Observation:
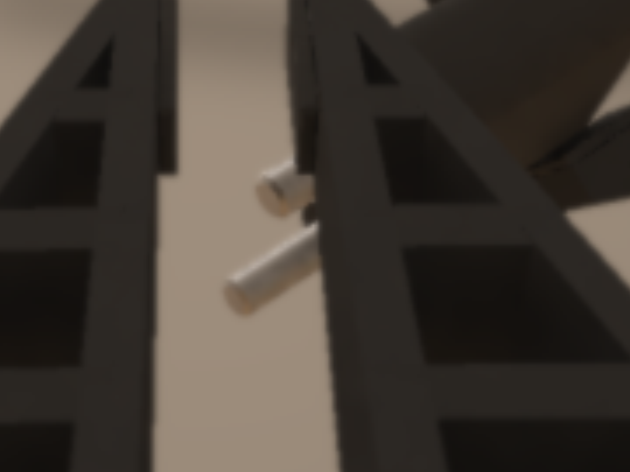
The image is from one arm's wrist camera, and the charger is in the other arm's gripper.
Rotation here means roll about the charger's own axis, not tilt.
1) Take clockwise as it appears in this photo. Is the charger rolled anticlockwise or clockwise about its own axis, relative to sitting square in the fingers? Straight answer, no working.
Anticlockwise
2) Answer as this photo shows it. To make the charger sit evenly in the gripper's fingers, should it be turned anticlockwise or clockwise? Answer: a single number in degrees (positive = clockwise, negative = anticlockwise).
+25
